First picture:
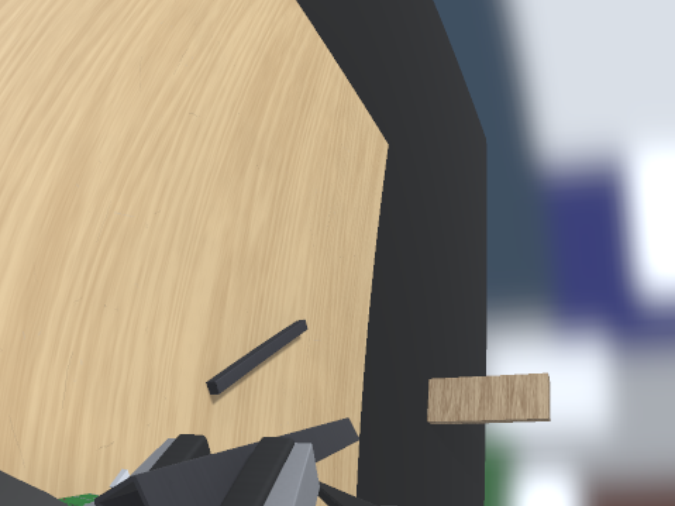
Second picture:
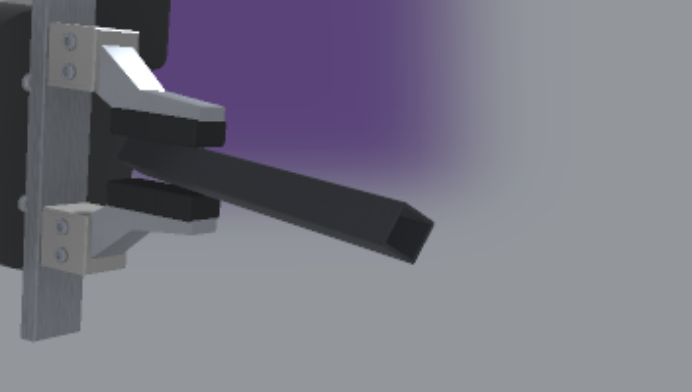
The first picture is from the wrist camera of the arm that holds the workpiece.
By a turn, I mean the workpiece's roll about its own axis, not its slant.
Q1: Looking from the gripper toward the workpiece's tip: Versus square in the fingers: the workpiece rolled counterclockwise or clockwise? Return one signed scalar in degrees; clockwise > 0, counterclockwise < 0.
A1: -27
